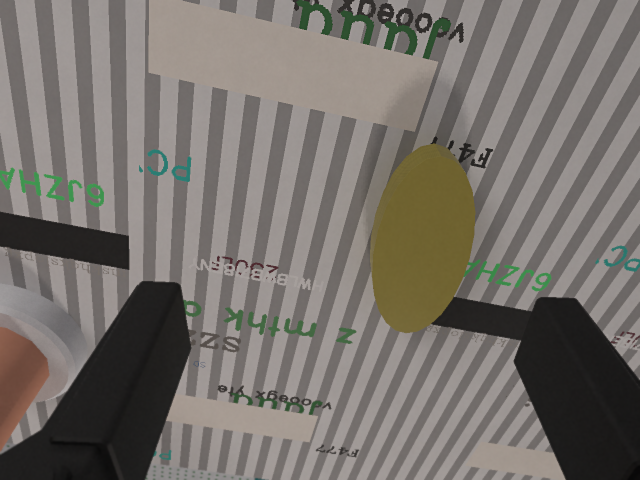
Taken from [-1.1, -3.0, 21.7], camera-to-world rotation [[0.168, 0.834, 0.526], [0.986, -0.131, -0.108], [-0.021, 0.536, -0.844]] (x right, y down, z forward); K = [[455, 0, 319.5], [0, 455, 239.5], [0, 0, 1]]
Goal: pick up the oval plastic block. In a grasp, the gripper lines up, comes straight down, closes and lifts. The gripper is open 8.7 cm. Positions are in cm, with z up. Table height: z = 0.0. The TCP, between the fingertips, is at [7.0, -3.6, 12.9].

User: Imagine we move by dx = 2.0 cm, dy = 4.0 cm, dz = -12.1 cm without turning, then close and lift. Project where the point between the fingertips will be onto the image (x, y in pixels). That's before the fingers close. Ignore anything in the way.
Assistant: [428, 176]

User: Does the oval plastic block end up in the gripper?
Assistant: Yes.
